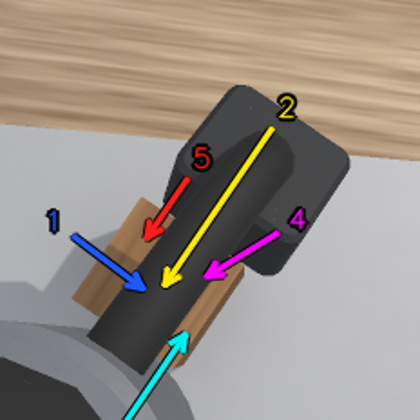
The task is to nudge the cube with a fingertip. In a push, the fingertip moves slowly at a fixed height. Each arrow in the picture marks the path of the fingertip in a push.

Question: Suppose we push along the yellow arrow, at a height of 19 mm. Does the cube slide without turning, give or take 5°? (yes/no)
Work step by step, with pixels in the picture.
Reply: The push goes from [271, 128] to [165, 284].
In the picture, it goes mostly down.
The center of mass is at [163, 285].
The push's line passes through the center of mass.
Pushing down, through the center of mass, slides it with almost no turn.
Answer: yes
